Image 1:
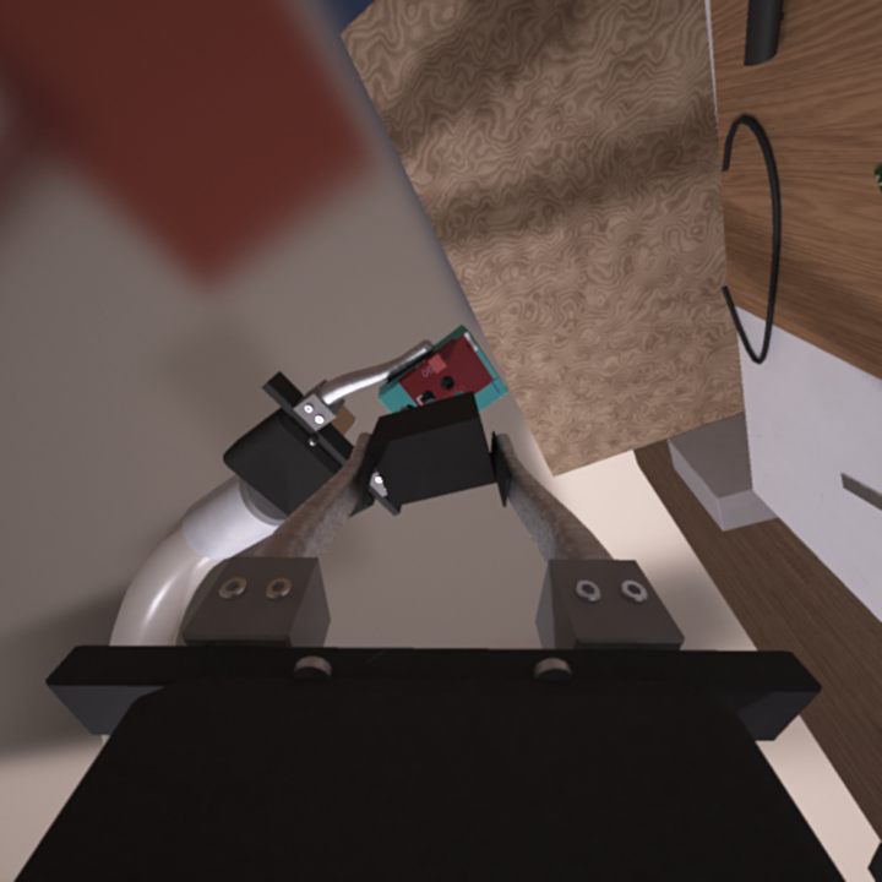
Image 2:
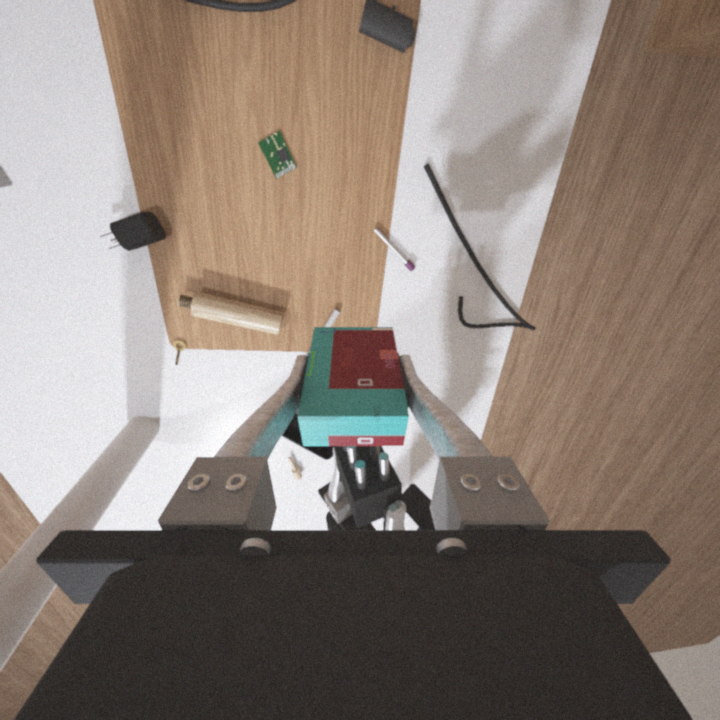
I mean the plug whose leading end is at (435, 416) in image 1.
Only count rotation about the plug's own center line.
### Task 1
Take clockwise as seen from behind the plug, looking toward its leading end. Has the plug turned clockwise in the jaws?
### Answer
no
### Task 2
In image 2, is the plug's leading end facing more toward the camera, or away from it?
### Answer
toward
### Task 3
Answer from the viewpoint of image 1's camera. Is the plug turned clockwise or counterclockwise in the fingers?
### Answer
counterclockwise
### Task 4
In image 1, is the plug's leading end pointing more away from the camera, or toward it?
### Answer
away
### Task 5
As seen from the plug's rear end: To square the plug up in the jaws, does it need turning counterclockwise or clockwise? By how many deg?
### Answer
clockwise, 17°
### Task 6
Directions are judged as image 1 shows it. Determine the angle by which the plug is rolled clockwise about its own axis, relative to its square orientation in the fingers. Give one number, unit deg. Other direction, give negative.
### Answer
-17
